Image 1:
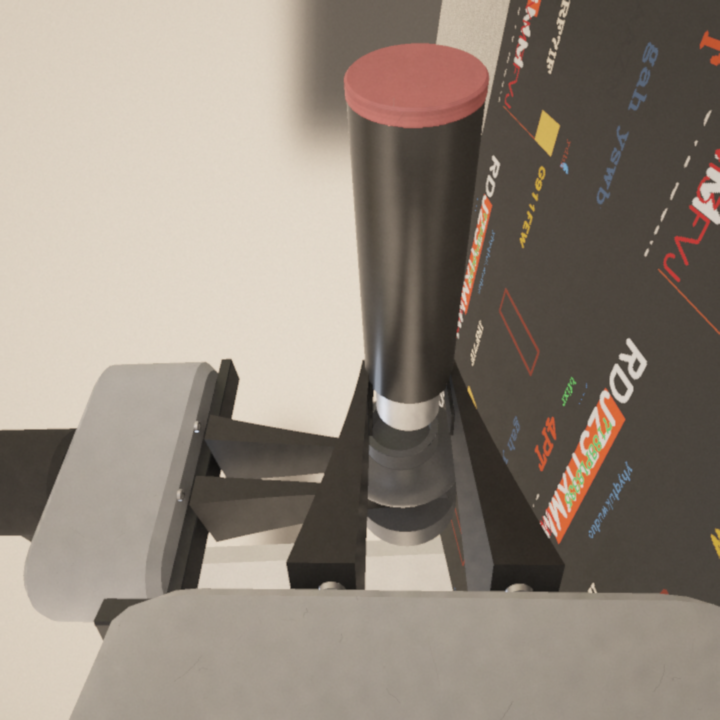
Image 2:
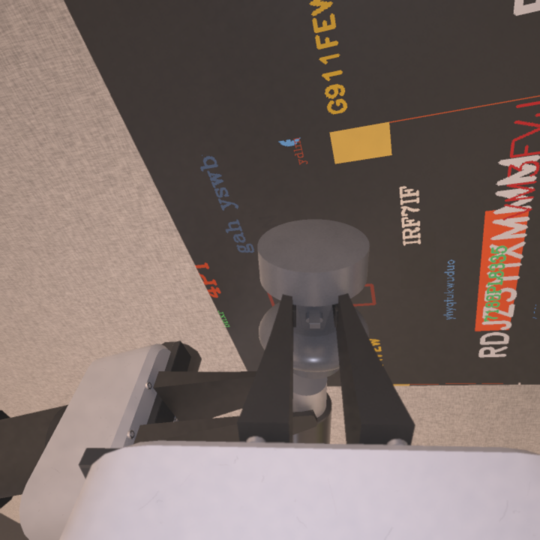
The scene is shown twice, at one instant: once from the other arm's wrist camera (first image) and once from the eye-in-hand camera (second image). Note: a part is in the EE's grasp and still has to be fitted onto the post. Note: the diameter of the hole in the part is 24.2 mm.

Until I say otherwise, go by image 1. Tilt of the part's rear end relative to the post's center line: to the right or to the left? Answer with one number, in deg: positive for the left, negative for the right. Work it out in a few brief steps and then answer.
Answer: Leading end at (399, 423)
50 mm back along its center line: (405, 483)
If it were straight, that would be at (399, 482)
The difference has a component of 5.5 px to the right
At about 2.17 px/mm, that's 5.5 / 2.17 = 2.5 mm
Its rear end leans asin(2.5 / 50) = 3° that way, so its leading end points to the left
Final answer: -3
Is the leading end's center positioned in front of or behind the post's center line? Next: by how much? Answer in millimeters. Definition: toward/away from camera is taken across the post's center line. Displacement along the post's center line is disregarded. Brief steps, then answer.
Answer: Image 1: leading end at (399, 423), post at (407, 403)
Image 2: leading end at (313, 357), post at (305, 378)
Let g be the gap along the axis, d the offset away from image 1's camera, and s the offset to the right in image 1
s ≈ -2.8 mm
In image 1 it looks 7.9 mm out along the axis: 0.57 g - 0.82 d - 0.01 s = 7.9
In image 2 it looks 3.8 mm across the axis (right is positive): 1.0 d - 0.05 s = 3.8
Solving: g = 19.1 mm, d = 3.7 mm
Final answer: behind, 3.7 mm
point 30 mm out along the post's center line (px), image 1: (406, 446)
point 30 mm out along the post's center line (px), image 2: (305, 337)
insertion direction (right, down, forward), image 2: [0.05, 0.82, 0.57]
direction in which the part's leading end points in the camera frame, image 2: [0.06, 0.85, 0.53]
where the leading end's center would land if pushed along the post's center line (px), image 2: (313, 382)
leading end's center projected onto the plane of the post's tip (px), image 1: (400, 395)
